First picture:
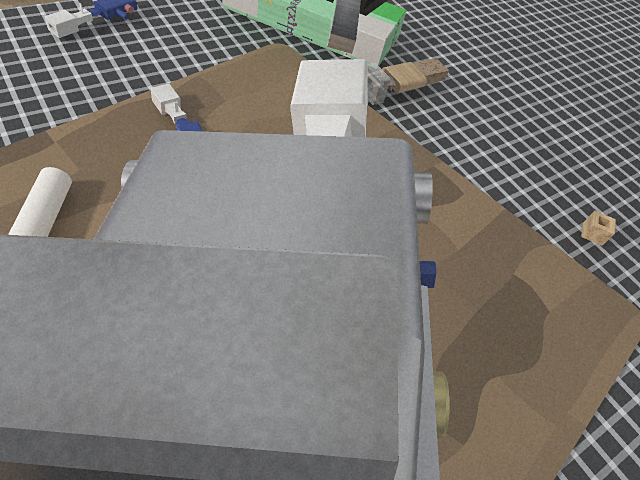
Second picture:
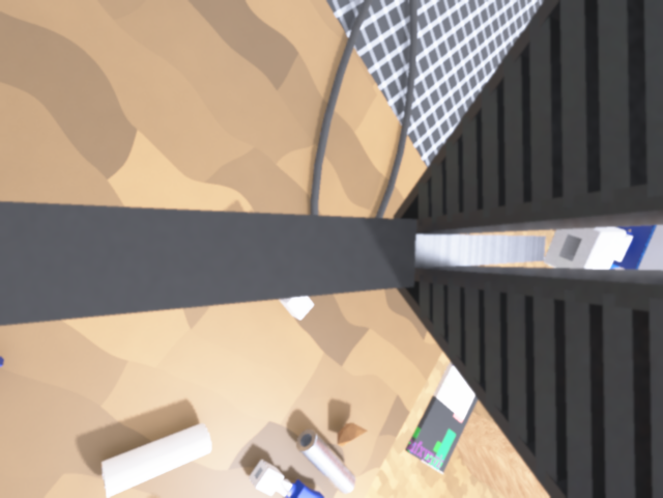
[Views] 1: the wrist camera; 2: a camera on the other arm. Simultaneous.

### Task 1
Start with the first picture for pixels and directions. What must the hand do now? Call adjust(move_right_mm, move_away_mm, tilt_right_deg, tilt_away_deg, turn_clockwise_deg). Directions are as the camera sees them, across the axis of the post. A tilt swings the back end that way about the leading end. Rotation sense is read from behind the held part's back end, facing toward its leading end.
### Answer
adjust(0.1, -0.2, -1, 0, 18)
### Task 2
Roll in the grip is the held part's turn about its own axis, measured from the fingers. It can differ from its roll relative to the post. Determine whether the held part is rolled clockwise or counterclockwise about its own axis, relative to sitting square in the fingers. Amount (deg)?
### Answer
counterclockwise, 3°
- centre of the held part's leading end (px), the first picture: [334, 83]
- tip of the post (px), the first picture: [341, 43]
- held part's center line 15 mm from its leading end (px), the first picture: [329, 125]
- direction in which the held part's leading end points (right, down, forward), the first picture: [0.09, -0.74, 0.66]
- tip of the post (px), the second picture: [538, 248]
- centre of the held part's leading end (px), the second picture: [570, 247]
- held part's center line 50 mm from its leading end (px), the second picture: [640, 244]
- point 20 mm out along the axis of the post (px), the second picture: [576, 247]
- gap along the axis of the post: 17 mm
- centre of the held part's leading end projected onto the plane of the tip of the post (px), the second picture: [537, 248]
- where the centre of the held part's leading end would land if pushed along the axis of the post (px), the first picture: [341, 44]
